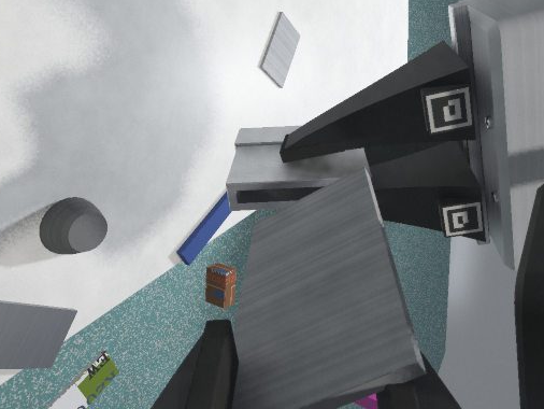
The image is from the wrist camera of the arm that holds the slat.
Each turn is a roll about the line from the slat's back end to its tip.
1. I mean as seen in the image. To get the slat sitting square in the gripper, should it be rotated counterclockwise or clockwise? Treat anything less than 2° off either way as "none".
Clockwise

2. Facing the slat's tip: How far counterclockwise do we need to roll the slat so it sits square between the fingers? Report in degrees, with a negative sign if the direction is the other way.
28

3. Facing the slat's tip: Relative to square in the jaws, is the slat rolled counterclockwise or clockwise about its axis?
Clockwise

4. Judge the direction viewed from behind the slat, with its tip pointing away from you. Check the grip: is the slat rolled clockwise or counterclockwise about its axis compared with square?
Counterclockwise

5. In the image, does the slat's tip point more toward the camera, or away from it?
Away
